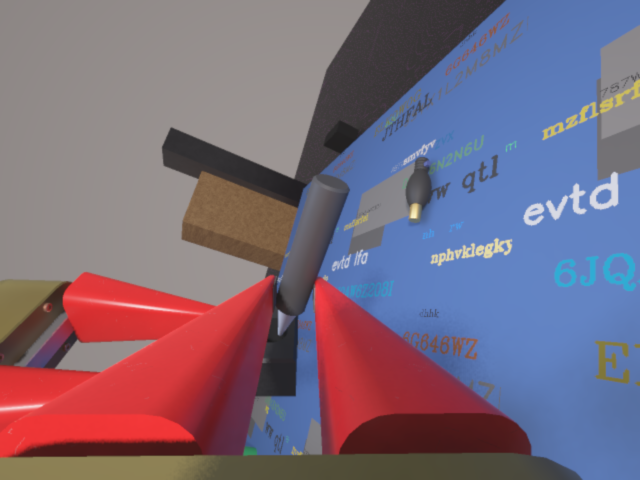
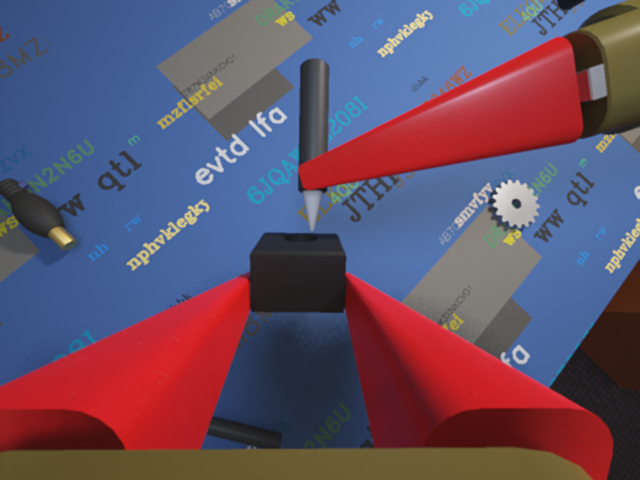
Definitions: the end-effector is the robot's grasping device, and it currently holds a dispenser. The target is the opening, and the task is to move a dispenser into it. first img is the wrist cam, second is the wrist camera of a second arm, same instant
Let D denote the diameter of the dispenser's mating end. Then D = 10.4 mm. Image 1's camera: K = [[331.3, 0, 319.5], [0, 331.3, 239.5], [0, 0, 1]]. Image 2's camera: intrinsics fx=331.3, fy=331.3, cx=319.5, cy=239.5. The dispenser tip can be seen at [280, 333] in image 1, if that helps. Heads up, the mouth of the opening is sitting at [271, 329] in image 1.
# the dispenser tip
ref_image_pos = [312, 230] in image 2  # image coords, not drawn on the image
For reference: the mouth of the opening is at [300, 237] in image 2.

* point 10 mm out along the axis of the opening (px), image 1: [271, 315]
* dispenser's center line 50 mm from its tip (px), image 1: [307, 252]
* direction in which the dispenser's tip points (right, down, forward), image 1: [-0.29, 0.83, 0.48]
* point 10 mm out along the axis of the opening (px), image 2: [300, 217]
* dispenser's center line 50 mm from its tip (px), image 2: [313, 130]
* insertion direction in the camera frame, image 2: [-0.02, 0.97, 0.22]
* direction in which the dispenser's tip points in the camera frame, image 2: [-0.02, 1.00, -0.03]
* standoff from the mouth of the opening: 3 mm
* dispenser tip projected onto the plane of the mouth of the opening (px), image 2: [311, 236]
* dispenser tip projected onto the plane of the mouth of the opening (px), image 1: [280, 338]

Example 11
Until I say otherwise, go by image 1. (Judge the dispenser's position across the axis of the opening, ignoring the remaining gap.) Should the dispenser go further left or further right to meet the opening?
left

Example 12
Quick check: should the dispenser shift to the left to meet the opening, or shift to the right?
It should shift to the left.

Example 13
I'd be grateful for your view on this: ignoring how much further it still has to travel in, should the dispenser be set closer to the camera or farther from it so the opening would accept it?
farther

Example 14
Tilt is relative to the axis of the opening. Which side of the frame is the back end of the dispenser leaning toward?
Right
